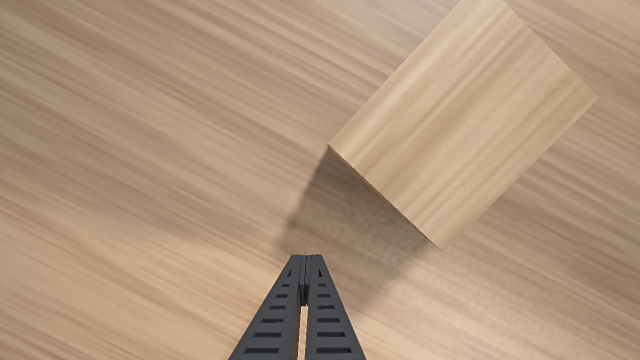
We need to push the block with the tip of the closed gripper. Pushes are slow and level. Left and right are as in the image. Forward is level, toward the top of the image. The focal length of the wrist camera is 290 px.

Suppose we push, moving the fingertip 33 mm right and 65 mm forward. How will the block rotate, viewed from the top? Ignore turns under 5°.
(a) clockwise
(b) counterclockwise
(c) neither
a

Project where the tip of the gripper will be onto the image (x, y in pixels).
[379, 126]

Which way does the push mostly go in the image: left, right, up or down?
up

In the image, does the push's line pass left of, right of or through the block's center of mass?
Left of it

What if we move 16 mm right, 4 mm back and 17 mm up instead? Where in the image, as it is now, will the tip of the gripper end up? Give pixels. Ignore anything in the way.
[343, 291]

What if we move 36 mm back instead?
[306, 339]
